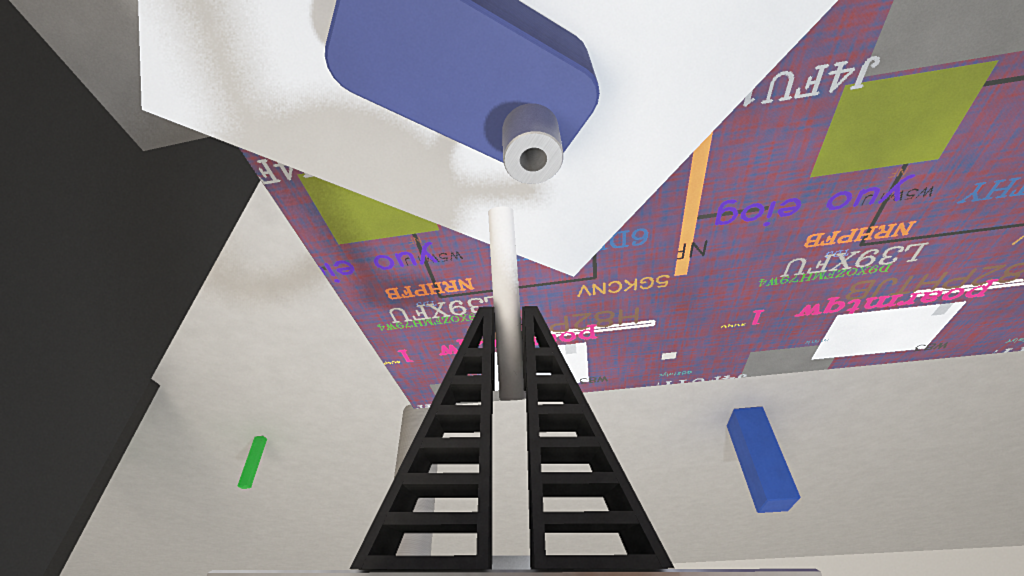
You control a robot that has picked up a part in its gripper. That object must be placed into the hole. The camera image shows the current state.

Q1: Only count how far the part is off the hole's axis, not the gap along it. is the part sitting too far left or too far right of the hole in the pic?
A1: too far left

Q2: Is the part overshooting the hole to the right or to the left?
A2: left

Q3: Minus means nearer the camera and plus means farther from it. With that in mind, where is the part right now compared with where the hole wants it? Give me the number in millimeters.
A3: +13.4 mm

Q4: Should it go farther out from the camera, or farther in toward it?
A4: Farther in toward the camera, 13.4 mm.

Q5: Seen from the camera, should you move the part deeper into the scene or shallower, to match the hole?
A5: Shallower

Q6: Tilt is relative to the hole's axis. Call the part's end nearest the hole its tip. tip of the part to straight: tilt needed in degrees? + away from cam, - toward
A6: +31.6°

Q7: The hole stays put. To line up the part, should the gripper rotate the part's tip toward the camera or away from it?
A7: Rotate the tip 31.6° away from the camera.
